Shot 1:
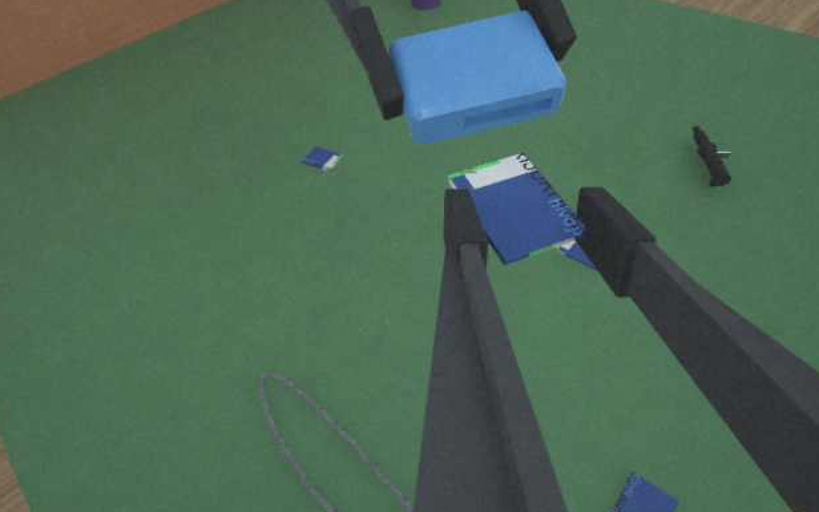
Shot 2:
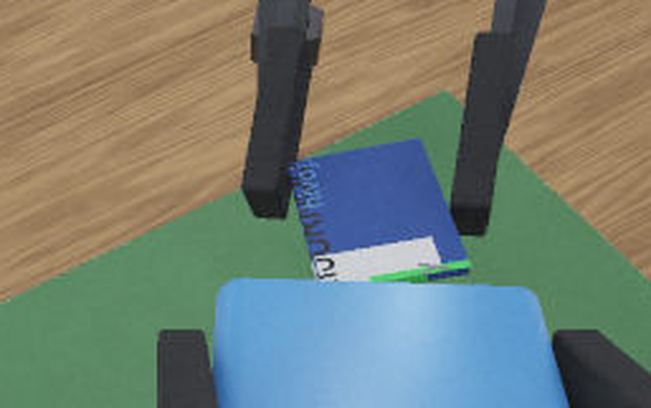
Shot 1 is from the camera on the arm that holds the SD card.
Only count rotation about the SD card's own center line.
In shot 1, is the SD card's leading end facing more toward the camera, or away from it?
away

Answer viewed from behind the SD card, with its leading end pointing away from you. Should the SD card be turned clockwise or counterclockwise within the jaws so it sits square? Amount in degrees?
0°

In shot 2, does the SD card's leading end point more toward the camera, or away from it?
toward
